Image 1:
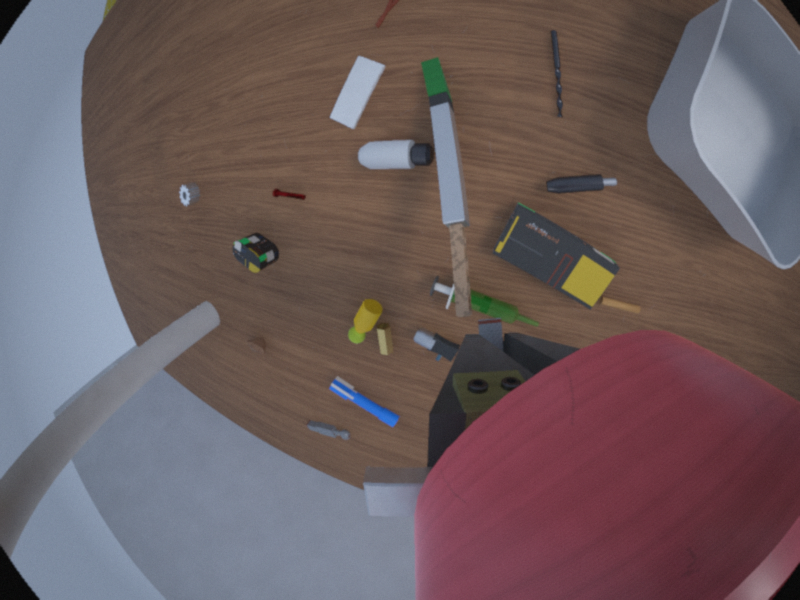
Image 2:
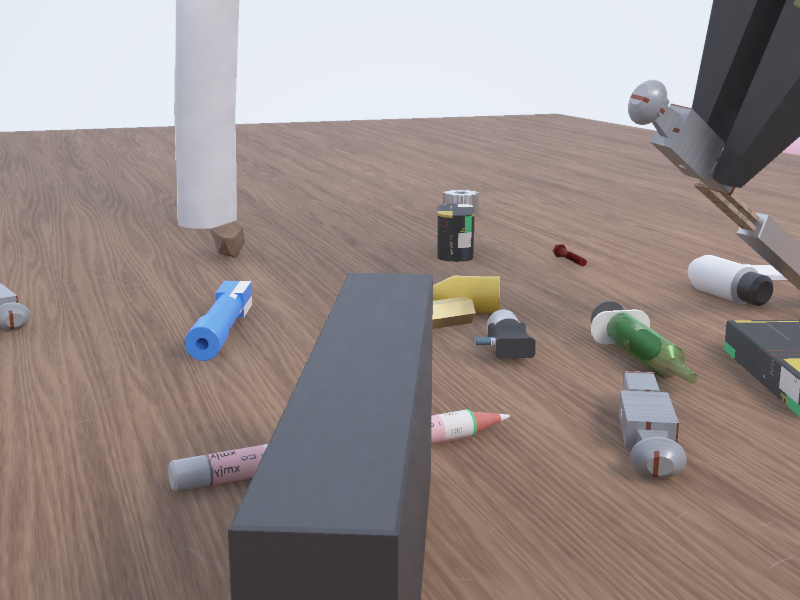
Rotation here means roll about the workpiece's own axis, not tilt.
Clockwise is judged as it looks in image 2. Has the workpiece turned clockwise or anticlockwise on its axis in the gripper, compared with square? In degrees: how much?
17.6 degrees anticlockwise
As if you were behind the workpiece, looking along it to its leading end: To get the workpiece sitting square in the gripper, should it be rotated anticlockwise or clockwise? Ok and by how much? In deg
17.6 degrees clockwise
